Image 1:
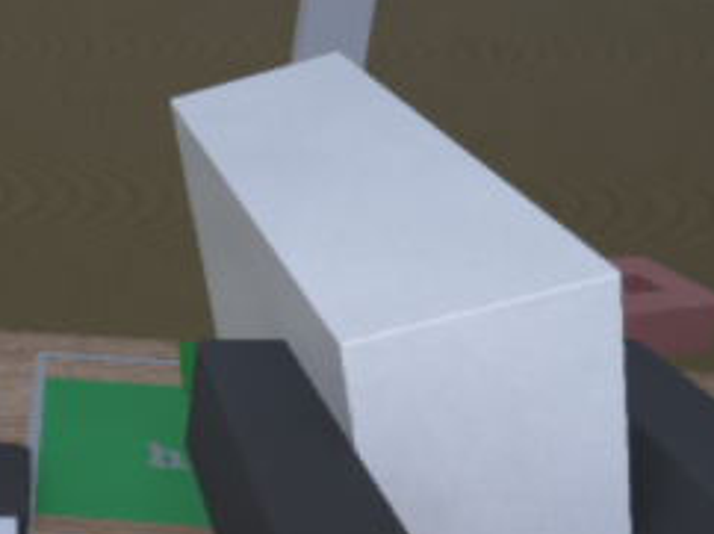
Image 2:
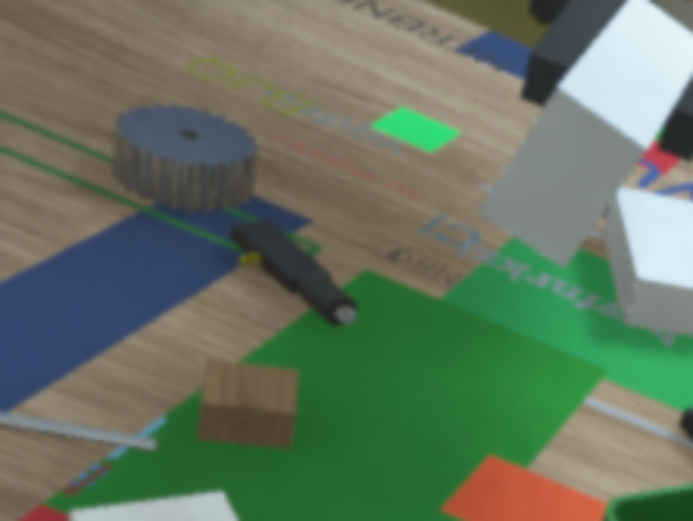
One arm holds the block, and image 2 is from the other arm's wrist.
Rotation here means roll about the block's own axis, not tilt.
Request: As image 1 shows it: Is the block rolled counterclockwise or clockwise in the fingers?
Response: Counterclockwise
